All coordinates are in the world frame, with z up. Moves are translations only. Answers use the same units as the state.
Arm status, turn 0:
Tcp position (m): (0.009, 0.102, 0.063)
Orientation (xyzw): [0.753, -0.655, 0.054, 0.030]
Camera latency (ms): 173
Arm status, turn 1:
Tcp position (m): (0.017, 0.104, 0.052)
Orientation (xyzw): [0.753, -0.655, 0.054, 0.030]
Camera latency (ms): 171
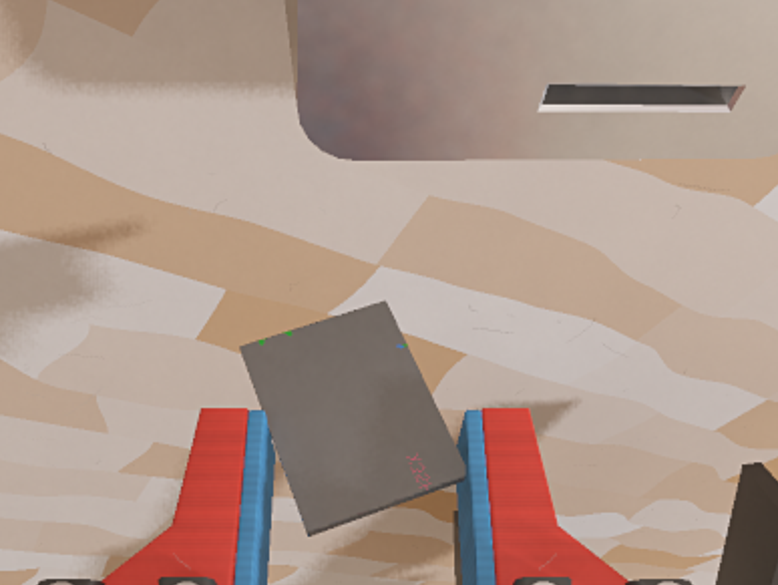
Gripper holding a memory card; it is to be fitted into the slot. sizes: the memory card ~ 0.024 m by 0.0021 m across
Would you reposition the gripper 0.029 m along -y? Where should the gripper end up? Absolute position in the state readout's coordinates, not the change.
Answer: (0.017, 0.075, 0.052)
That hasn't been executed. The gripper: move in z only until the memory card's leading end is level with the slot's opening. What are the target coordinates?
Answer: (0.017, 0.104, 0.048)
